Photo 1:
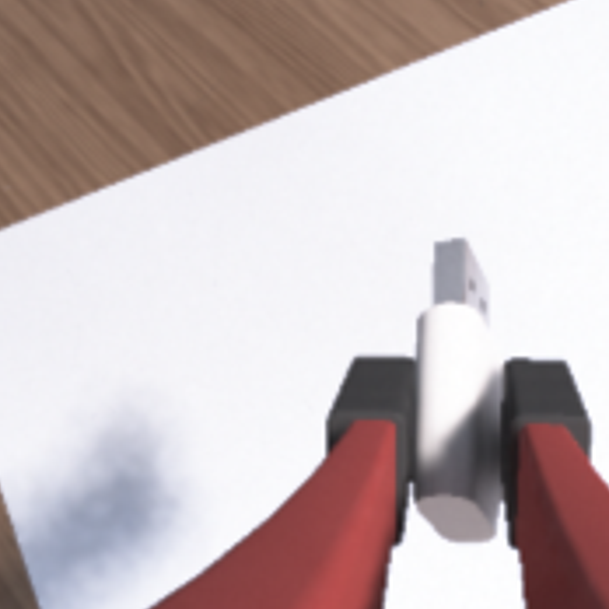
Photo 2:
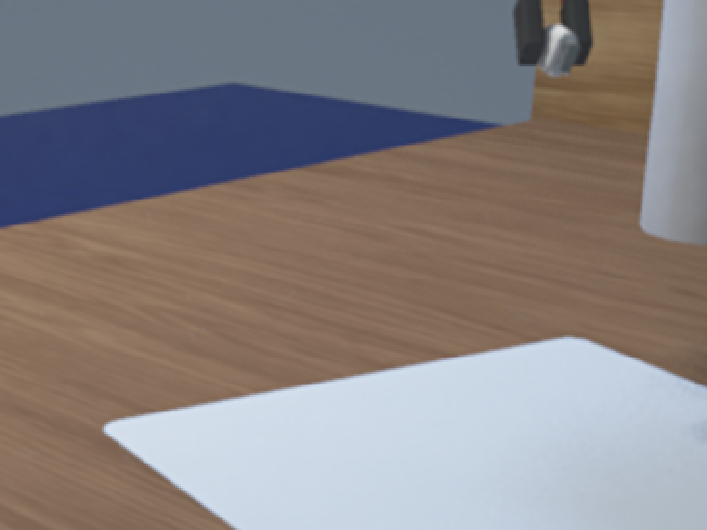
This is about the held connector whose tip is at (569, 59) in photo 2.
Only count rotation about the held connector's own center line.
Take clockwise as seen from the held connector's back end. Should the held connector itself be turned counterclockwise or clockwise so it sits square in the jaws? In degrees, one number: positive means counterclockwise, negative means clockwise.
-18
